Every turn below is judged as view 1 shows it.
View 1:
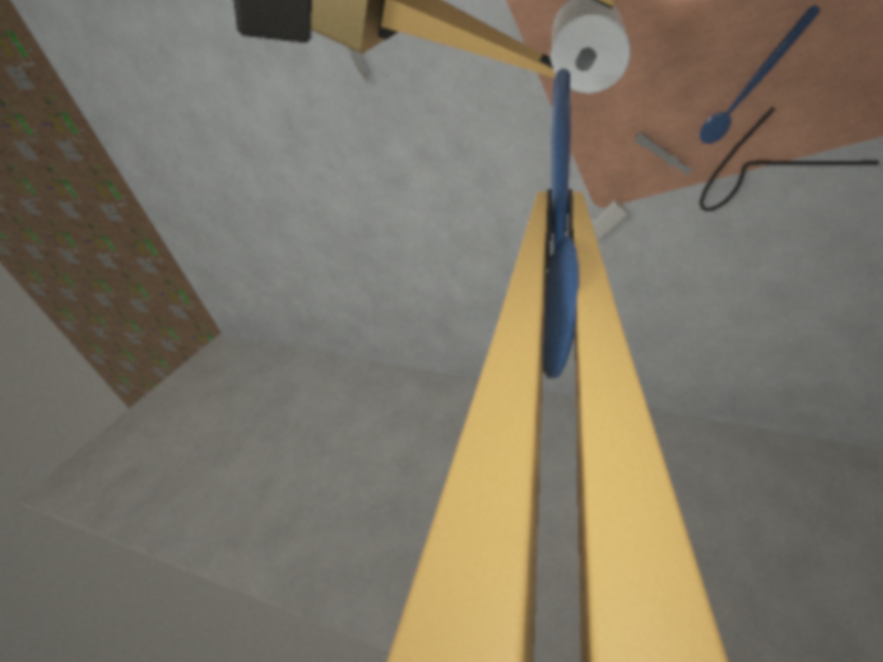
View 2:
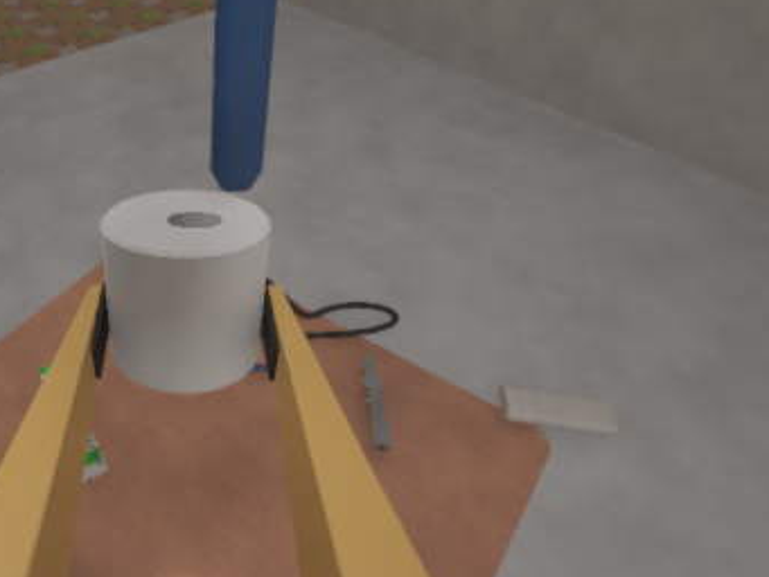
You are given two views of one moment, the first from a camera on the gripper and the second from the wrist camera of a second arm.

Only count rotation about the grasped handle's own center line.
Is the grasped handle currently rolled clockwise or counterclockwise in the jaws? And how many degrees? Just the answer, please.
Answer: 19 degrees clockwise
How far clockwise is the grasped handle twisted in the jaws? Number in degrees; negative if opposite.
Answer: 19
